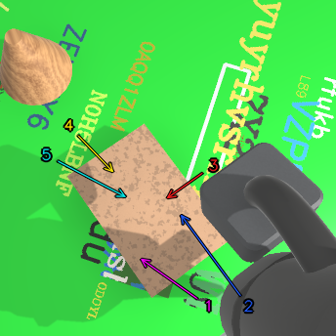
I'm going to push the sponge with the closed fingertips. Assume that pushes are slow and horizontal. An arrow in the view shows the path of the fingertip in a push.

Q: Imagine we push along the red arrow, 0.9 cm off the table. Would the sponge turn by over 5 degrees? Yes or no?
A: No
